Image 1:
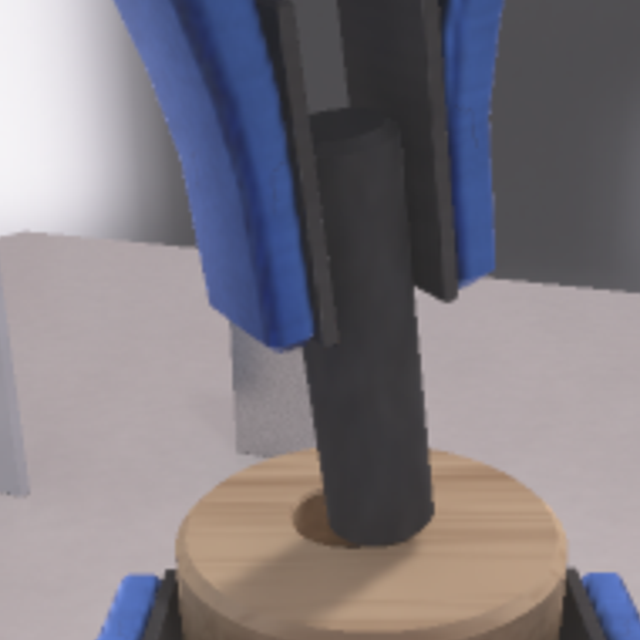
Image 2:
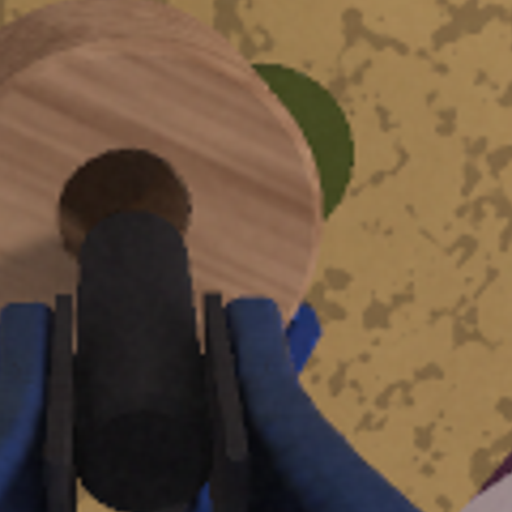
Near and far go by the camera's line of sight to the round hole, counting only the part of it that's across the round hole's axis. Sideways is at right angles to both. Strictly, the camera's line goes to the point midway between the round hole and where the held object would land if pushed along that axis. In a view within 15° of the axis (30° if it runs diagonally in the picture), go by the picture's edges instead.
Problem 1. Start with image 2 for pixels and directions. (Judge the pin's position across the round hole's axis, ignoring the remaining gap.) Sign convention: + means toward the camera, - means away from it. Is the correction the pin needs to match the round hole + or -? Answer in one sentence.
The correction is +.
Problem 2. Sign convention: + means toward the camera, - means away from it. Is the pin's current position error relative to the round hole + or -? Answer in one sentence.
The error is -.
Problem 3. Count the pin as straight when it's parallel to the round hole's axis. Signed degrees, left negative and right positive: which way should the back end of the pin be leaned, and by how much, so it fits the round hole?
+7°
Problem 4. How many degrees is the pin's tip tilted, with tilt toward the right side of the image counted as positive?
7°
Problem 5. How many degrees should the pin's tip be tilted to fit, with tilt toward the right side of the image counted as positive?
-7°
